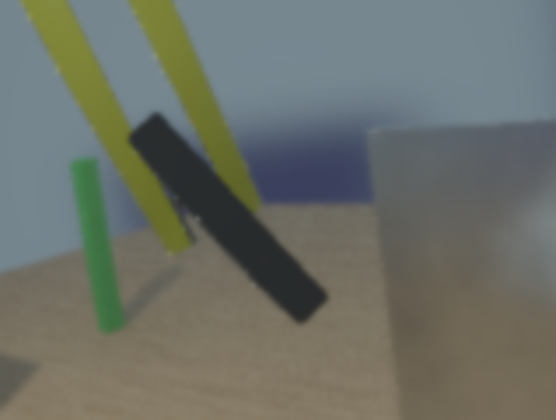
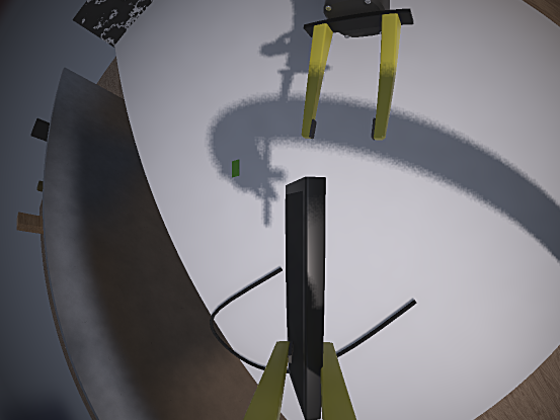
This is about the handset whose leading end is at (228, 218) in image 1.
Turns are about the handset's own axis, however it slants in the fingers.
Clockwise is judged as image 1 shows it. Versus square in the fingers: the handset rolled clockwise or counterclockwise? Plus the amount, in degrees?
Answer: 15 degrees counterclockwise
